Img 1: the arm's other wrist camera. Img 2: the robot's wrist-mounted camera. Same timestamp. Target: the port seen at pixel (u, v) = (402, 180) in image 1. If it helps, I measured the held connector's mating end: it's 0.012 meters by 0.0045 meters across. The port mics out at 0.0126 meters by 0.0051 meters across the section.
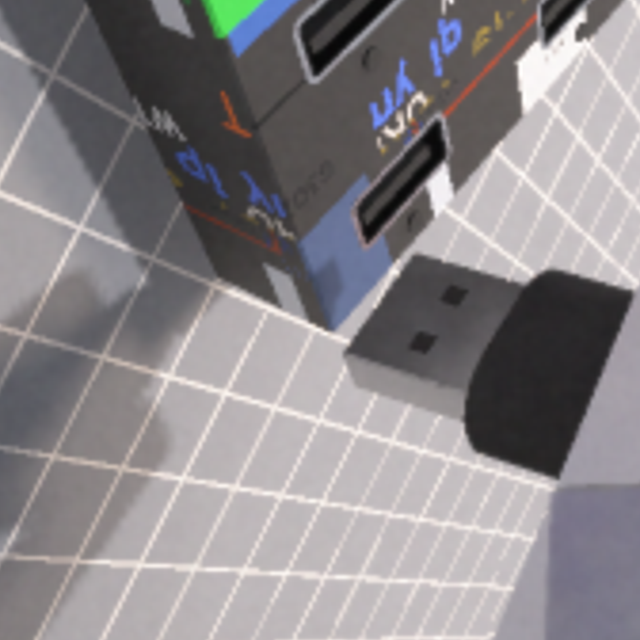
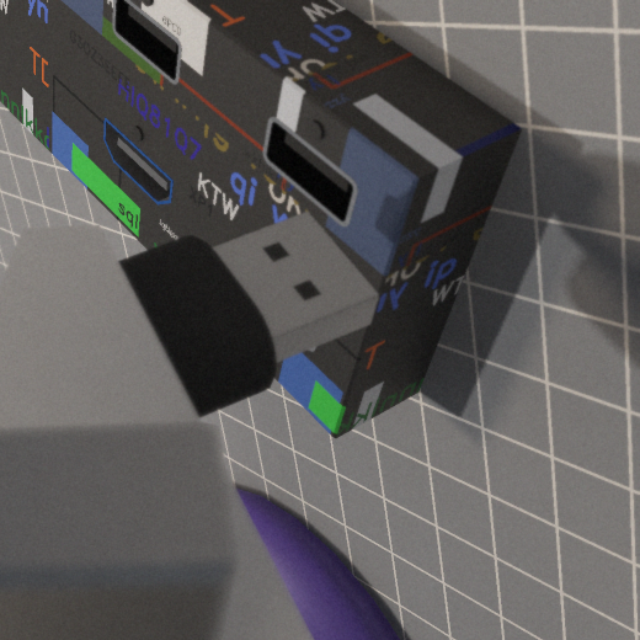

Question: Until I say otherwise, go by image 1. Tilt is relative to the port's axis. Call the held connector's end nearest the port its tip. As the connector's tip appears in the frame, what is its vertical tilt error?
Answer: Tip tilted down
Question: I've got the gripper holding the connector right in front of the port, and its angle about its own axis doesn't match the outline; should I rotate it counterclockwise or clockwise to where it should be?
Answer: Rotate it 2° counterclockwise.
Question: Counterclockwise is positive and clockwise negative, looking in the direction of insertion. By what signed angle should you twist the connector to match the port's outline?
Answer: +2°
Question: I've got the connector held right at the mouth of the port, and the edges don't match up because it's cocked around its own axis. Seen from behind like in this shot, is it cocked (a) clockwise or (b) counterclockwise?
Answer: a
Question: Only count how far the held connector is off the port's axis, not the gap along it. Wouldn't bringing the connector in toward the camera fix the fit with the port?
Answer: No
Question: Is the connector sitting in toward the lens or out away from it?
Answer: in
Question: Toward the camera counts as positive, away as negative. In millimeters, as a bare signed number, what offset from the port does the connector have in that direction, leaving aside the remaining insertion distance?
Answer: 5.9
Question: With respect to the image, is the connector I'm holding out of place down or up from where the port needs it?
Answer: down
